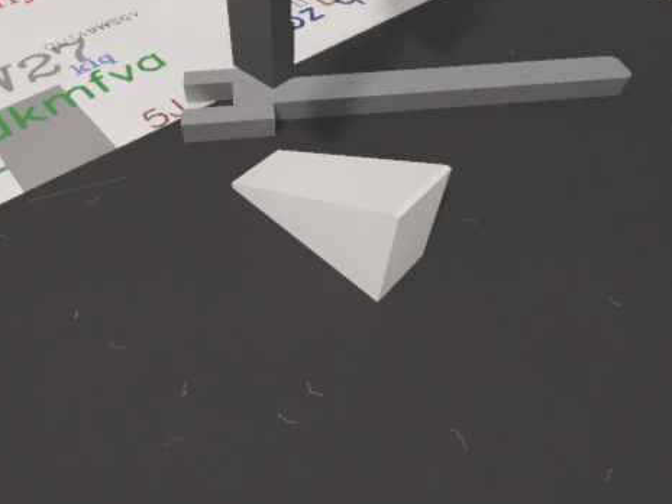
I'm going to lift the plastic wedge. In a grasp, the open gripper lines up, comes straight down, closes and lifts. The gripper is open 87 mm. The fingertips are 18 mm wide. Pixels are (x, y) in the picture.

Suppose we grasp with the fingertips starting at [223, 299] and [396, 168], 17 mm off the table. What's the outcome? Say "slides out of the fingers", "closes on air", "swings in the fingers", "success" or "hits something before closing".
success
